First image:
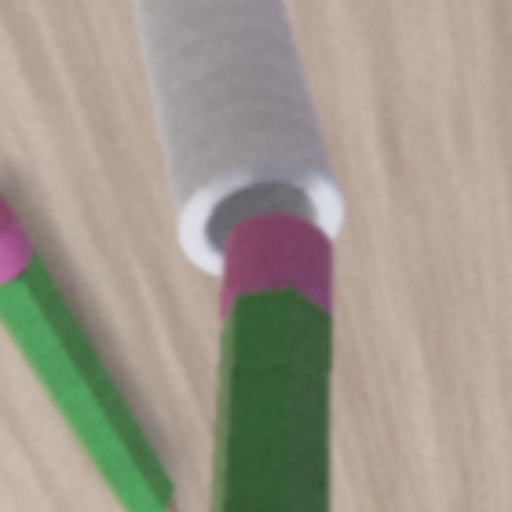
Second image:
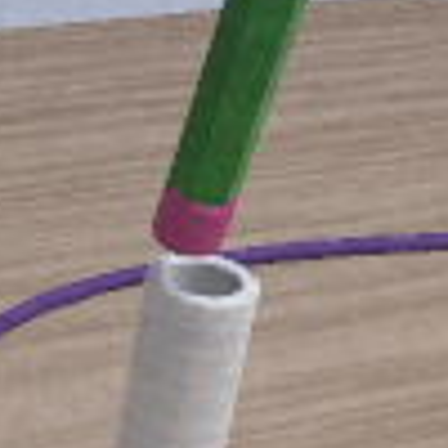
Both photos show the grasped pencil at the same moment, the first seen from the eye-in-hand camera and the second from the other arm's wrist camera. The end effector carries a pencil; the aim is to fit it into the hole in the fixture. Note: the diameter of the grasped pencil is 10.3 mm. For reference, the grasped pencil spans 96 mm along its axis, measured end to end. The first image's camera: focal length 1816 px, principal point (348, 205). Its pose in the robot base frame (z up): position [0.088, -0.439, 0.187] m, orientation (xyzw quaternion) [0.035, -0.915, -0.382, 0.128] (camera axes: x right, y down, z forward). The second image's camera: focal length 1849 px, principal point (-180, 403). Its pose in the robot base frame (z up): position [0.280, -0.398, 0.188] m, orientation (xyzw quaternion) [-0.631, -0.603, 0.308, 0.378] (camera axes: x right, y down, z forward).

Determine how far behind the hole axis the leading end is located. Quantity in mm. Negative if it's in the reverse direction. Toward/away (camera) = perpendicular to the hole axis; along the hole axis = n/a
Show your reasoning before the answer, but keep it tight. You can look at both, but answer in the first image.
The first image: leading end at (278, 243), hole at (262, 225)
The second image: leading end at (185, 239), hole at (203, 277)
Let g be the gap along the axis, d the offset away from the first image's camera, and s the offset to the right in the first image
s ≈ 1.1 mm
In the first image it looks 2.0 mm out along the axis: 0.74 g + 0.68 d = 2.0
In the second image it looks -3.5 mm across the axis (right is positive): 0.8 d - 0.6 s = -3.5
Solving: g = 6.0 mm, d = -3.6 mm
Answer: -3.6
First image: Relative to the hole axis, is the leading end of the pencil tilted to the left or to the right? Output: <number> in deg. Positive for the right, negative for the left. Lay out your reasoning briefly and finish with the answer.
Leading end at (278, 243)
20 mm back along its center line: (272, 417)
If it were straight, that would be at (321, 411)
The difference has a component of 48.4 px to the left
At about 11.66 px/mm, that's 48.4 / 11.66 = 4.2 mm
Its tail end leans asin(4.2 / 20) = 12° that way, so its leading end points to the right
Answer: 12
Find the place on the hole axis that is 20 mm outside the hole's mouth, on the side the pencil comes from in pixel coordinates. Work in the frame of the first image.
(301, 385)
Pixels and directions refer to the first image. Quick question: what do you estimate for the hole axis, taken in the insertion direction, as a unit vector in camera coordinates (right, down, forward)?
[-0.21, -0.71, 0.68]
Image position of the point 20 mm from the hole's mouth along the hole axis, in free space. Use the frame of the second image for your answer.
(228, 149)
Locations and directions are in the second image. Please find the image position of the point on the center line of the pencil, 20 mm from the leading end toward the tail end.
(224, 123)
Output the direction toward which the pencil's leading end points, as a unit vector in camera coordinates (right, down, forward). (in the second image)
[-0.13, 0.72, 0.68]
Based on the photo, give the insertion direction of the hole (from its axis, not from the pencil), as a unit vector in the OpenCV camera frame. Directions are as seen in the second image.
[-0.07, 0.85, 0.52]
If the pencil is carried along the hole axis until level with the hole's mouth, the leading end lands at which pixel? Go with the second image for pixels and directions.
(178, 276)
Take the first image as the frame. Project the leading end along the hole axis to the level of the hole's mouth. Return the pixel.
(267, 198)
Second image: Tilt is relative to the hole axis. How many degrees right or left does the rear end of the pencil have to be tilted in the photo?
6° left.
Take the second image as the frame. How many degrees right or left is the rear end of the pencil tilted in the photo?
6° right.
